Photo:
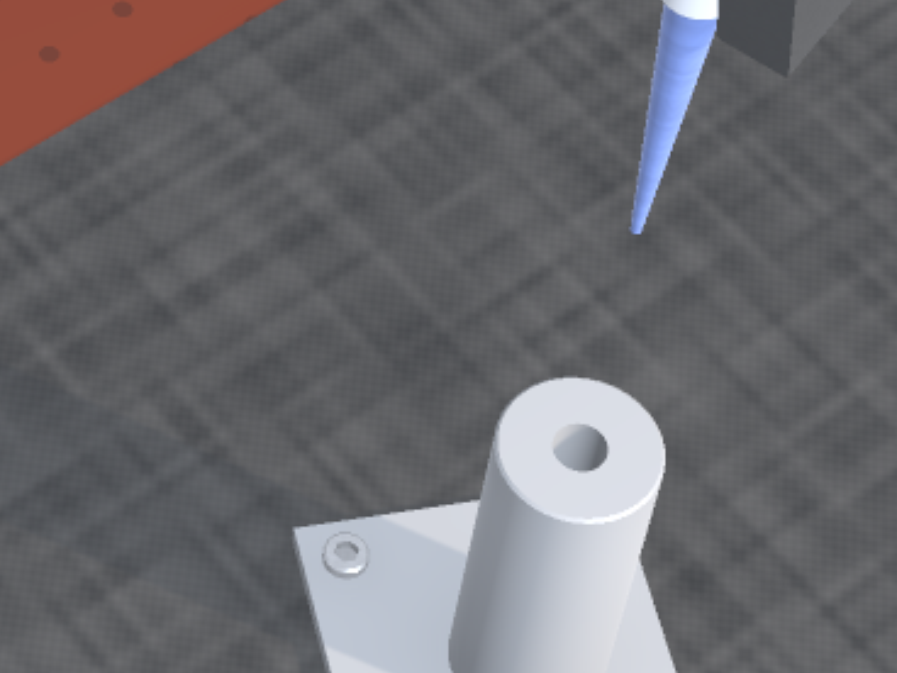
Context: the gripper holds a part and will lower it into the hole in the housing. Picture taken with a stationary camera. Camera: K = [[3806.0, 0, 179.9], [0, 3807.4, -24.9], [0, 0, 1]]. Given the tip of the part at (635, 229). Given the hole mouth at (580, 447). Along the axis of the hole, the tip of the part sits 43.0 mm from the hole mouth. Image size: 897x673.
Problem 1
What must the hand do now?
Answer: It's lined up and straight, so guide it straight in.
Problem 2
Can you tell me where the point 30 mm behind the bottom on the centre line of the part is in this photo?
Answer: (680, 54)
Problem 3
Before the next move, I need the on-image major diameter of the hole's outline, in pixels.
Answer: 57 px
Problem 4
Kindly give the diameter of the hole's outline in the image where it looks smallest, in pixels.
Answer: 47 px
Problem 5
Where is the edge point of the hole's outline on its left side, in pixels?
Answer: (552, 440)
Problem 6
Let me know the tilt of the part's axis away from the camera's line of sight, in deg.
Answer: 37°
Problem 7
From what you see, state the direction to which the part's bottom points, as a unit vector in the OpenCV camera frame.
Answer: [-0.06, 0.63, 0.77]
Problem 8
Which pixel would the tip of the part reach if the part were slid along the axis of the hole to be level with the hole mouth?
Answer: (580, 447)
